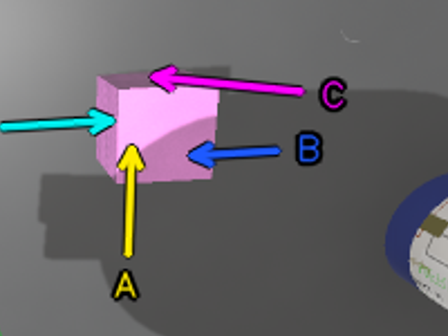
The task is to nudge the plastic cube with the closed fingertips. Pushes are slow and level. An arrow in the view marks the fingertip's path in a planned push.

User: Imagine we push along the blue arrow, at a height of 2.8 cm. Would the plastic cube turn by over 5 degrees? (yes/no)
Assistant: yes

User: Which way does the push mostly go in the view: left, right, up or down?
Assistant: left
